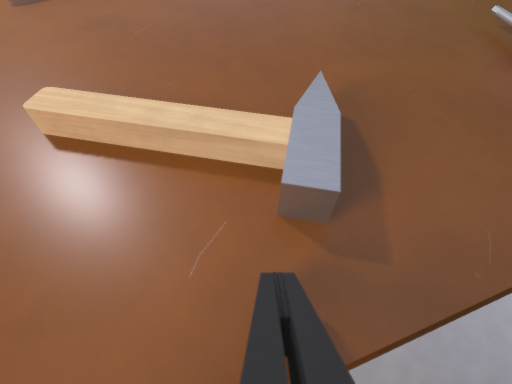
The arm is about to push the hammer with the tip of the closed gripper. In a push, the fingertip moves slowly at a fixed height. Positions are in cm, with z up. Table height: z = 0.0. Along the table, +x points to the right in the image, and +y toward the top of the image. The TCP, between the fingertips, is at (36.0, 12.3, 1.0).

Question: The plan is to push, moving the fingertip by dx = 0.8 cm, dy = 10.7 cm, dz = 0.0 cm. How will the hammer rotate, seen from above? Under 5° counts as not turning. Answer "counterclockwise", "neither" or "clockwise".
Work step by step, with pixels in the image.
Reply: The push goes from (276, 288) to (281, 121).
In the image, it goes mostly up.
The center of mass is at (295, 144).
The push's line passes left of the center of mass.
Pushing up, left of the center of mass, turns it clockwise.
Answer: clockwise

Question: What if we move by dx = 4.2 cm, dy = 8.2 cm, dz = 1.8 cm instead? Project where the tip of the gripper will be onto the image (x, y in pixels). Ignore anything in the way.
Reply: (349, 123)

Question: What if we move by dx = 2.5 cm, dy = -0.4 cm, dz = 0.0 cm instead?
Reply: (340, 299)
